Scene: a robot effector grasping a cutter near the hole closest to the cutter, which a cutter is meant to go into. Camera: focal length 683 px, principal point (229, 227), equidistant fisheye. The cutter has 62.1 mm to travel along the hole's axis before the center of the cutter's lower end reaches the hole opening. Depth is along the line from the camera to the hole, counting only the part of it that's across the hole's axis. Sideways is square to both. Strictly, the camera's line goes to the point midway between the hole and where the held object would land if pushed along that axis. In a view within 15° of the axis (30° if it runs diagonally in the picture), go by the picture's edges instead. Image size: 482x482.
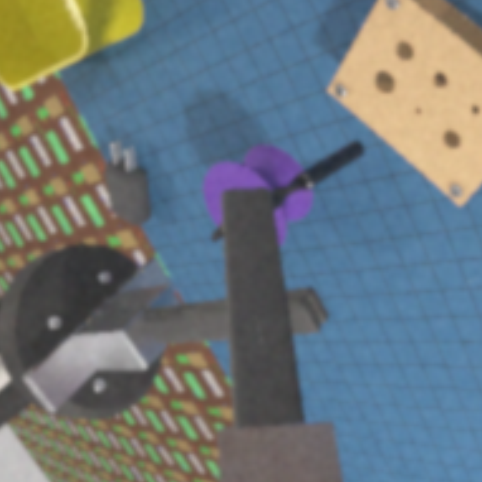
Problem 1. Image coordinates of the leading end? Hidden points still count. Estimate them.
(358, 147)
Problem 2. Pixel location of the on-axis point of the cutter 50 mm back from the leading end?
(252, 213)
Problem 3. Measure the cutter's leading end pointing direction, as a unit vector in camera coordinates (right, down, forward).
[0.69, -0.42, 0.59]
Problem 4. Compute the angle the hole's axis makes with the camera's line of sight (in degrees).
32°
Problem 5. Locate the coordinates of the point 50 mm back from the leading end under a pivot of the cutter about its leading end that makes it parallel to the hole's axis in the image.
(262, 227)
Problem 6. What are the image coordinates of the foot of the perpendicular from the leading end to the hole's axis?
(358, 147)
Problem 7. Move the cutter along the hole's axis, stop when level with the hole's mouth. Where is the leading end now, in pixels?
(439, 80)
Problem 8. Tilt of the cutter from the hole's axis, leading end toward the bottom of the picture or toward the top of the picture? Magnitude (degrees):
down, 5°
